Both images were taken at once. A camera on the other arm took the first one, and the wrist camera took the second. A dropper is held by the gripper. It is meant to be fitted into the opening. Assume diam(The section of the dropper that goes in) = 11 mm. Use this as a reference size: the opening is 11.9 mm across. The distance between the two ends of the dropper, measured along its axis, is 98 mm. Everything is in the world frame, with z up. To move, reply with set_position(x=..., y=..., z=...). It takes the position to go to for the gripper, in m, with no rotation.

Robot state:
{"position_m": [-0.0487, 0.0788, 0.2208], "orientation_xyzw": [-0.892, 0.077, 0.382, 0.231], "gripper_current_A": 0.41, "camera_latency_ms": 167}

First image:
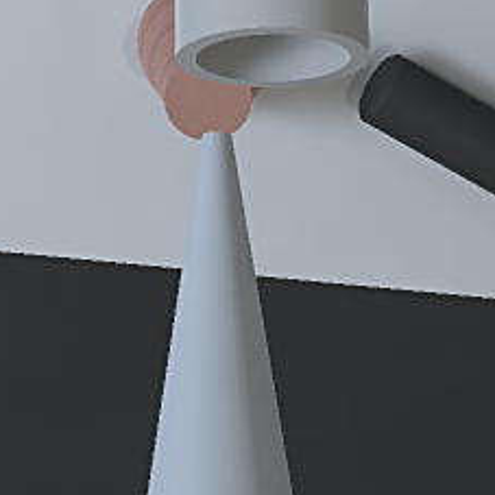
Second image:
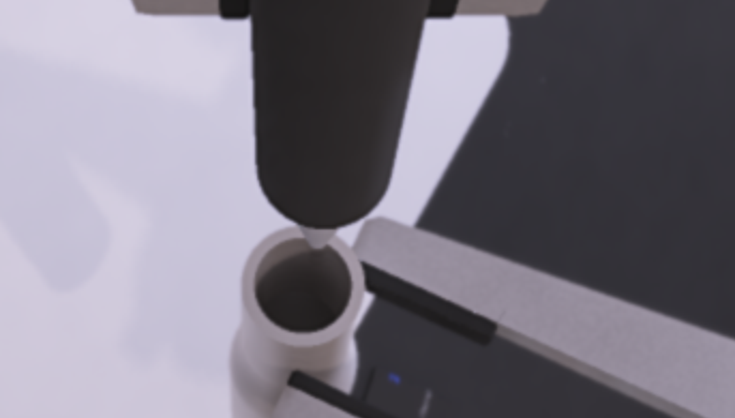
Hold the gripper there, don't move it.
set_position(x=-0.0487, y=0.0788, z=0.2208)
